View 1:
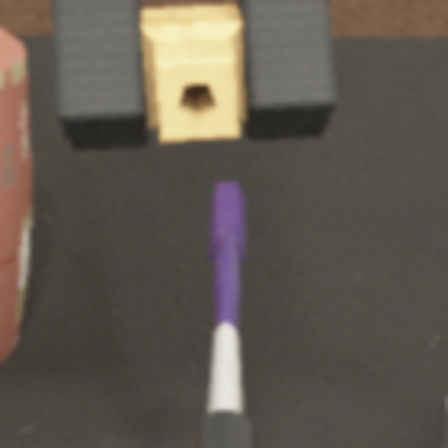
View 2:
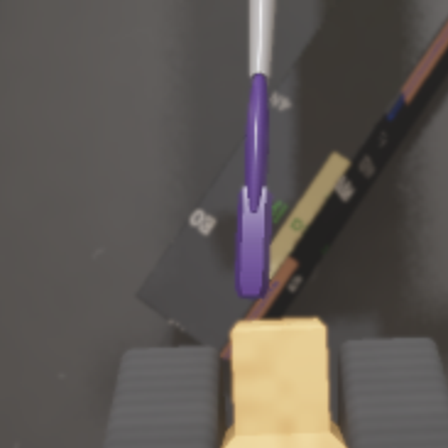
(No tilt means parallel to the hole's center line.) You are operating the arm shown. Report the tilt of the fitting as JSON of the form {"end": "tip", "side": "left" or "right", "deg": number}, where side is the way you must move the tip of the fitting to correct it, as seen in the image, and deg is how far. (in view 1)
{"end": "tip", "side": "left", "deg": 5}
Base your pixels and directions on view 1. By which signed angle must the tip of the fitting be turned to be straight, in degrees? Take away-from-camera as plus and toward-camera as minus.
+14°
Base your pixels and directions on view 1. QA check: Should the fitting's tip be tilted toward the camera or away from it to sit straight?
The tip should be tilted 14° away from the camera.
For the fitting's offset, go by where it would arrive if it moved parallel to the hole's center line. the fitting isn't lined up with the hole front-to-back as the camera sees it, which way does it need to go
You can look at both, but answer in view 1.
forward, toward the camera
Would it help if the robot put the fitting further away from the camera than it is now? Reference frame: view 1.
No
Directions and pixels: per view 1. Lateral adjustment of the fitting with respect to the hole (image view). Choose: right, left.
Left
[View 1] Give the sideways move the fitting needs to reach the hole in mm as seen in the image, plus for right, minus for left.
-2.0 mm
